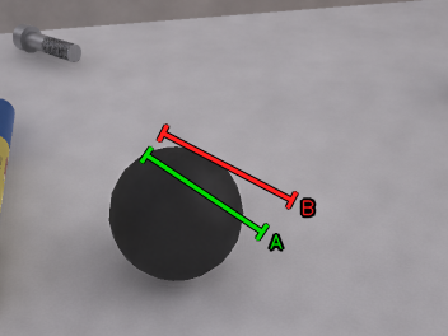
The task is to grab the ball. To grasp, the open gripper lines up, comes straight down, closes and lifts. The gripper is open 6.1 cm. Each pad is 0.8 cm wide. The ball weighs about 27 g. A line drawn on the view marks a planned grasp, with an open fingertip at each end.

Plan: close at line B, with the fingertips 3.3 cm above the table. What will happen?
A finger catches its edge, and pushes it aside.
